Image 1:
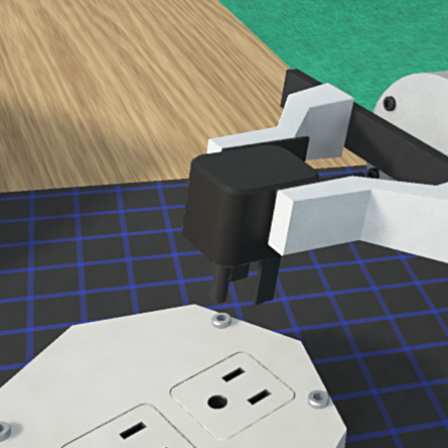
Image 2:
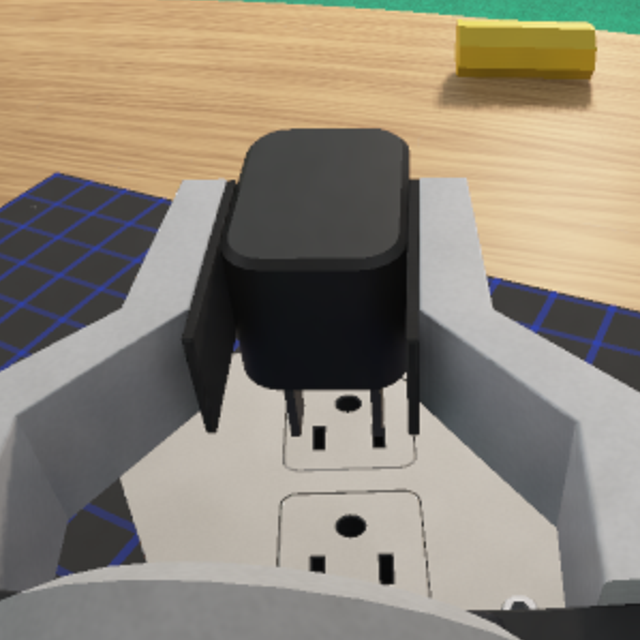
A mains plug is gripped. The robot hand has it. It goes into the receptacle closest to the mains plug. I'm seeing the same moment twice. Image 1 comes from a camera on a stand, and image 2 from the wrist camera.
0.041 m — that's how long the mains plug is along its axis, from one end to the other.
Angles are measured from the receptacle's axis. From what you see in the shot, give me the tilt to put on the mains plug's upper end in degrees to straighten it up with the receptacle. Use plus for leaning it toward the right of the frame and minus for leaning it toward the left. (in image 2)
2°
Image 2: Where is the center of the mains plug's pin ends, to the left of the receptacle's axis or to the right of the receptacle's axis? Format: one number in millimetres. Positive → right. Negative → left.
0.0
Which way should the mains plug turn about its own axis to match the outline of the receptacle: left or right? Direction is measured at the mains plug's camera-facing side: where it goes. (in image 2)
right
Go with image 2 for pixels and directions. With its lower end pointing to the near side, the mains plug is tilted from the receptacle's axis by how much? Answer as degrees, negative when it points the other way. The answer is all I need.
-8
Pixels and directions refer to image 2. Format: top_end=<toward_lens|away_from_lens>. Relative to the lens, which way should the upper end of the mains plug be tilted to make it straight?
top_end=away_from_lens
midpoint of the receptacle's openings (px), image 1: x=233, y=393
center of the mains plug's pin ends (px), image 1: x=235, y=294
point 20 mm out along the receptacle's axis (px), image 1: x=234, y=342
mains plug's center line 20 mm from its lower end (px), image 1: x=245, y=234
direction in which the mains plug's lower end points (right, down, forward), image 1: [-0.19, 0.89, 0.41]
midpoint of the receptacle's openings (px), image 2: x=351, y=549
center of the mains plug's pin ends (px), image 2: x=340, y=398
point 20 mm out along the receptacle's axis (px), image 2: x=345, y=475
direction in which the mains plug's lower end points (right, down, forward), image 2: [-0.03, 0.77, 0.63]
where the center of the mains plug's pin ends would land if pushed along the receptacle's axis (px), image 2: x=351, y=548
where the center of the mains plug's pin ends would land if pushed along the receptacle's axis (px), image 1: x=232, y=393
